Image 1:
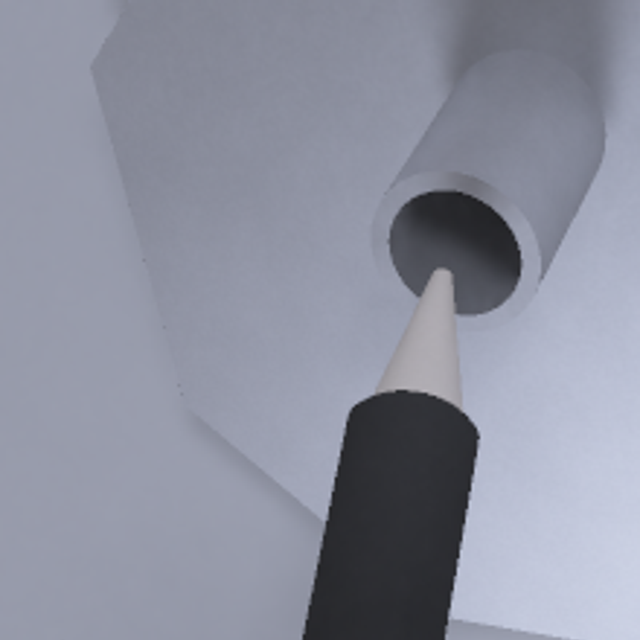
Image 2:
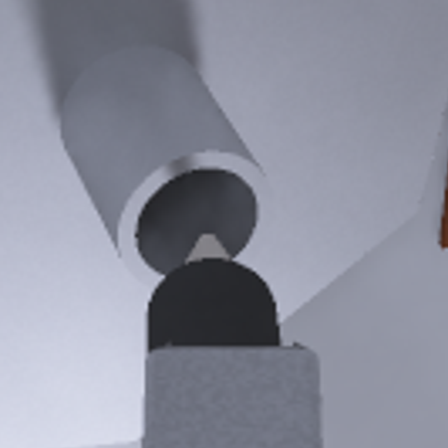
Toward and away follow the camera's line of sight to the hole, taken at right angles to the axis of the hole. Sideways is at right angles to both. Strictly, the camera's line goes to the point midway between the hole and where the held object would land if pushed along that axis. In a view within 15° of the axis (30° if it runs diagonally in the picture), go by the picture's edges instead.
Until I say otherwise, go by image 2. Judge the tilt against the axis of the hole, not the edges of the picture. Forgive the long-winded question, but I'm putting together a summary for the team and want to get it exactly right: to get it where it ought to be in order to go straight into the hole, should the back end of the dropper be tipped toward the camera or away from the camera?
Away

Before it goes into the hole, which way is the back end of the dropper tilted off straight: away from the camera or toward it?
The back end is tilted 18° toward the camera.

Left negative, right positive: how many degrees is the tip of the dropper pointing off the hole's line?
11°

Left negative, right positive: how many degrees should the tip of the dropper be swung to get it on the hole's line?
-11°

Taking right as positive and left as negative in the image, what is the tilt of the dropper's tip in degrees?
11°
